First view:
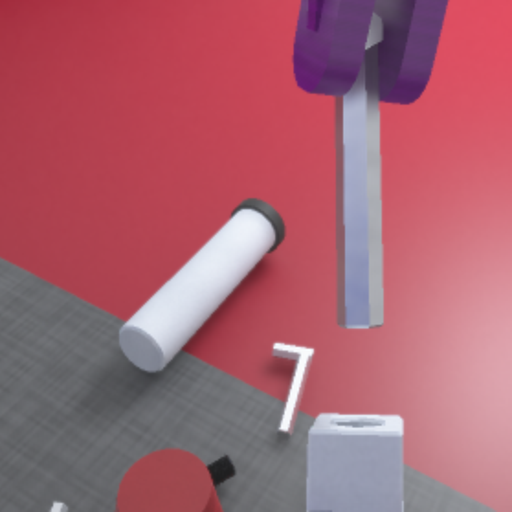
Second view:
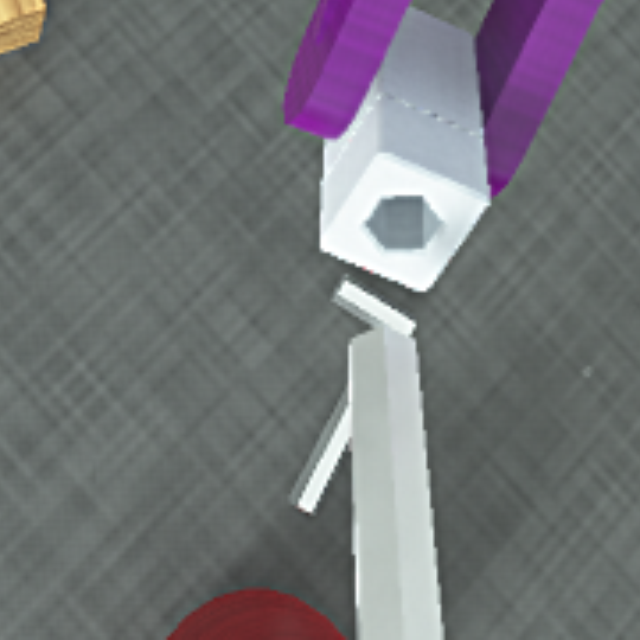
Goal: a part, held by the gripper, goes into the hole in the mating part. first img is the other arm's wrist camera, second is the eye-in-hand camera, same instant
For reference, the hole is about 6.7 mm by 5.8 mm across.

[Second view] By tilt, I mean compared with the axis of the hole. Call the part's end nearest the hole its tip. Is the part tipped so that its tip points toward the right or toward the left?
Its tip points toward the left.
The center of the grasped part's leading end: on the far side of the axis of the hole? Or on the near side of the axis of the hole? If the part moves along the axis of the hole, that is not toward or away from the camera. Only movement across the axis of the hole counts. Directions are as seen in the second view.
far side
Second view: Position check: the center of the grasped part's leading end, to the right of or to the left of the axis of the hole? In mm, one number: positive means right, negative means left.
-1.9
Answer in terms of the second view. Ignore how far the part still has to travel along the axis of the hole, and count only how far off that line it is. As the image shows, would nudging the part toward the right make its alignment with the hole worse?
No
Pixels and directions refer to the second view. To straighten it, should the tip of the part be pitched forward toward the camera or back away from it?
The tip should be pitched forward toward the camera.
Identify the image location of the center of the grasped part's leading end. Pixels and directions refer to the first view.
(360, 326)
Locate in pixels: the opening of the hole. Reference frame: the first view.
(357, 422)
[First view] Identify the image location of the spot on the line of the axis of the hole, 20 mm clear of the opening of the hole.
(359, 250)
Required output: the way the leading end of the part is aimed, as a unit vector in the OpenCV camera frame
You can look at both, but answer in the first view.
[0.01, 0.98, -0.21]
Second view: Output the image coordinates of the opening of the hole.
(403, 226)
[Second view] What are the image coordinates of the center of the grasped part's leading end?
(381, 351)
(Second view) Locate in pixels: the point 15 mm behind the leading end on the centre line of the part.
(391, 504)
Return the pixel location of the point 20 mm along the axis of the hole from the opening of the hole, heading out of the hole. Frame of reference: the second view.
(406, 410)
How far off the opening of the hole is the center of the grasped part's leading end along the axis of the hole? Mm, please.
10.6 mm
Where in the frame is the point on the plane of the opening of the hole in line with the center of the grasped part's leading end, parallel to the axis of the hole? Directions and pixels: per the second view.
(381, 258)
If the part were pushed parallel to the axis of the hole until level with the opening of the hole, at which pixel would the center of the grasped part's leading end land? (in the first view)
(359, 416)
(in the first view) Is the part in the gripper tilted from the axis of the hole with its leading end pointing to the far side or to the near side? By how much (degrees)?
2.8° to the far side
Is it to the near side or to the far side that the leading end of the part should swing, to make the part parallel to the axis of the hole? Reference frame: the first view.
near side
